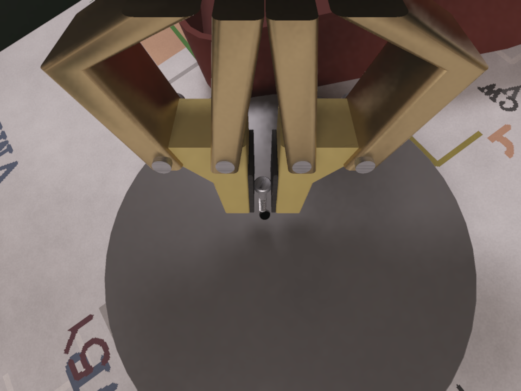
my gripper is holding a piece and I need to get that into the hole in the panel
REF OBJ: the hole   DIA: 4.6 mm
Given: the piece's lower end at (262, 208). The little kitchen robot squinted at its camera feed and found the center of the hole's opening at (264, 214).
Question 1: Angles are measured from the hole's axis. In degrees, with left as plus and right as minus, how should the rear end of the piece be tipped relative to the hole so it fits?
+7°

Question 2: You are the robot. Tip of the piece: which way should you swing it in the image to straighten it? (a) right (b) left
a

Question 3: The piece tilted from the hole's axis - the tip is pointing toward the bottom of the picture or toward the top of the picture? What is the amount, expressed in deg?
Down, 11 degrees

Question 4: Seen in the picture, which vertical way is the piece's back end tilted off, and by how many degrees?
Up, 11°

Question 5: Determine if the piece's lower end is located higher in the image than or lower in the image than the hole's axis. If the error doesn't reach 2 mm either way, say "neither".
neither

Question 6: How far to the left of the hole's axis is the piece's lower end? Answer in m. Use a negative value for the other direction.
0.000
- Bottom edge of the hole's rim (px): (264, 220)
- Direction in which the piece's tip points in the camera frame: [0.00, 0.46, 0.89]
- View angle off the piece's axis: 25 degrees
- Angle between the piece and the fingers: 7 degrees
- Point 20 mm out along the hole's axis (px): (258, 201)

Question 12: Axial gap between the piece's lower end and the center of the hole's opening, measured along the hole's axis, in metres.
Hard to tell from nearly end-on: probably 0.002 to 0.016 m. A side view would help.
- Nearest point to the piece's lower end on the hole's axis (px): (261, 207)
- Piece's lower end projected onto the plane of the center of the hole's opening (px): (265, 215)
